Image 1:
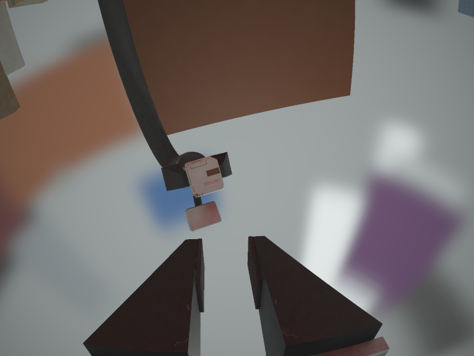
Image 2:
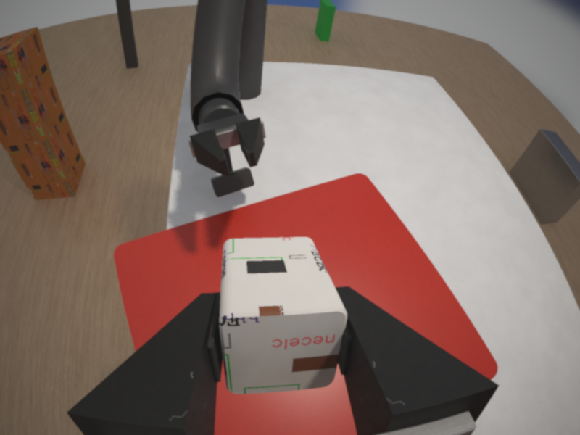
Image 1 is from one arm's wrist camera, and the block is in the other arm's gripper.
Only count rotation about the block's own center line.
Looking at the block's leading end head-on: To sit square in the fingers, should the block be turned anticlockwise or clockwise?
clockwise
